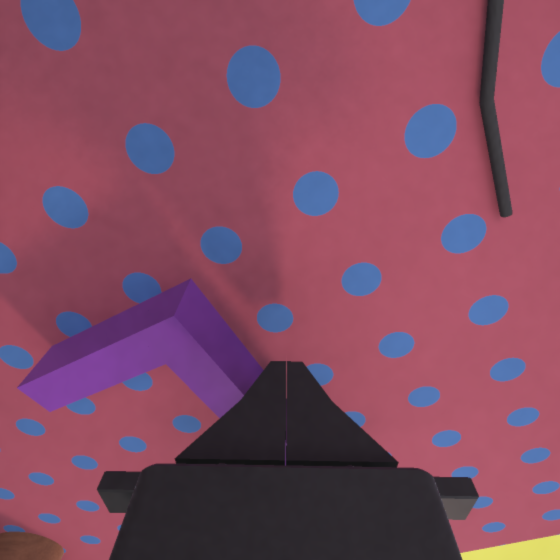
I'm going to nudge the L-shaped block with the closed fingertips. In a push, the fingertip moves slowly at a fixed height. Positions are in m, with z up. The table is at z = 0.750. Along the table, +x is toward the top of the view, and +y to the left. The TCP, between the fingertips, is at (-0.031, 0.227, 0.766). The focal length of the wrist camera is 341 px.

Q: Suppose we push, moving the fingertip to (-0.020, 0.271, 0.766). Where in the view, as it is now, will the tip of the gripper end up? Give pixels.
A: (179, 348)

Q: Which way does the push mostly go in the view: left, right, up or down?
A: left

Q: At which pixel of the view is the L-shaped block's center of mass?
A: (192, 377)

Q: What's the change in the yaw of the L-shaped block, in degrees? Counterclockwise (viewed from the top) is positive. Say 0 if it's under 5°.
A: 13

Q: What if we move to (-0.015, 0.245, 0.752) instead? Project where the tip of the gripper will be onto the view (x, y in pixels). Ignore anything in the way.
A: (247, 317)

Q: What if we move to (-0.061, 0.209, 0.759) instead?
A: (323, 403)
